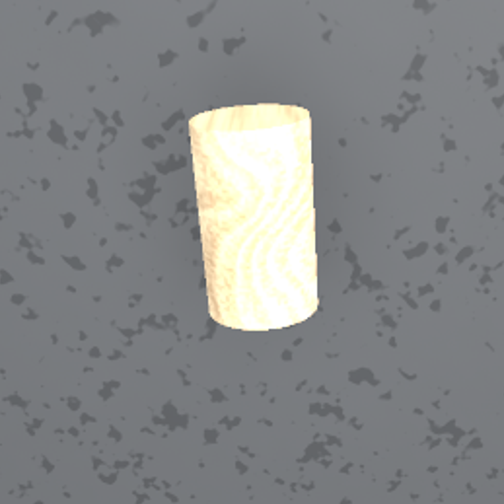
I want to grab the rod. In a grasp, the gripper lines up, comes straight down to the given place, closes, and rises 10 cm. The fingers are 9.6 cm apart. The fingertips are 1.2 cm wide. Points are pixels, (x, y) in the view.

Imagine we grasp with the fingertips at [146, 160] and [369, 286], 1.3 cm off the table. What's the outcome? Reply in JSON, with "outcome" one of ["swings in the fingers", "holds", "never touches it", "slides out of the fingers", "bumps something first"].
{"outcome": "holds"}
